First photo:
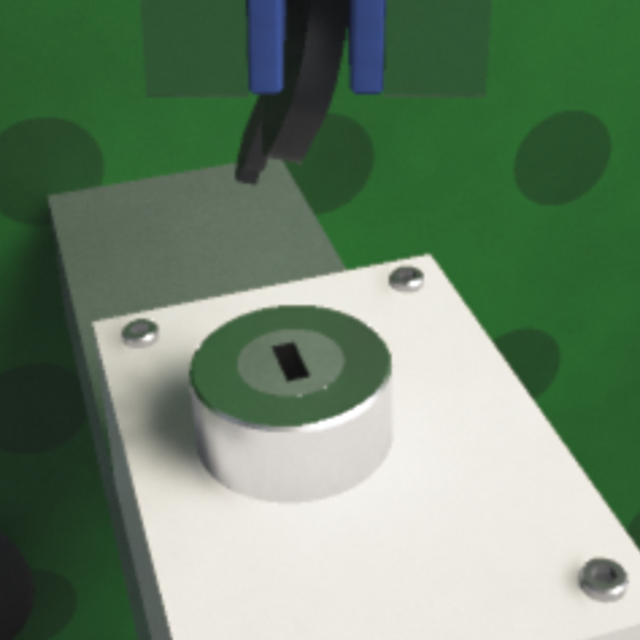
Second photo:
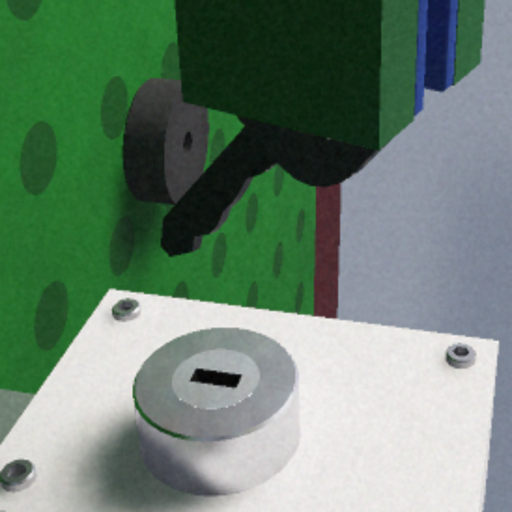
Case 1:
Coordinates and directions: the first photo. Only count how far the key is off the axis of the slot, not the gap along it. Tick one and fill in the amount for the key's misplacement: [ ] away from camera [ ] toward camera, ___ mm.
Away from camera, 2.6 mm
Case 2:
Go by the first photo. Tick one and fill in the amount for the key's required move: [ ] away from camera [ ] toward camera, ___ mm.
Toward camera, 2.6 mm
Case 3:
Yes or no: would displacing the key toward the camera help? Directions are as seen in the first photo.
Yes
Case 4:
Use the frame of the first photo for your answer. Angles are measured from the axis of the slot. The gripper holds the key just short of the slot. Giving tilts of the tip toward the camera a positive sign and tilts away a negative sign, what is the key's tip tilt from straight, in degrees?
-37.8°
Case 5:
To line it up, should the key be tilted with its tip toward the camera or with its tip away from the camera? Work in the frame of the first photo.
Tilt it 37.8° with its tip toward the camera.
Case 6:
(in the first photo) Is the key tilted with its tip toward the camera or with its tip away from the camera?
It's tilted 37.8° with its tip away from the camera.
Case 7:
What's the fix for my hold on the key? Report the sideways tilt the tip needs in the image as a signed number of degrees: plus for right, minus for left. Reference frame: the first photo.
11.9°
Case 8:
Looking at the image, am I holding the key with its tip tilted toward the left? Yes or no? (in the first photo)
Yes
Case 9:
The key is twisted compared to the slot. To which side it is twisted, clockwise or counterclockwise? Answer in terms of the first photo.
Clockwise
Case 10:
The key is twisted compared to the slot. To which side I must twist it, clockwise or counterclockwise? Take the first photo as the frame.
Counterclockwise
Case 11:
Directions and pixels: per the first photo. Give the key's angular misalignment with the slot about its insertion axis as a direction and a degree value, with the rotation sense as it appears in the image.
clockwise 17.5 deg
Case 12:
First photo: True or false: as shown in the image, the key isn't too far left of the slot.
False
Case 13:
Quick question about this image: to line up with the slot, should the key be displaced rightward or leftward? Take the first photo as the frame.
It should be displaced rightward.
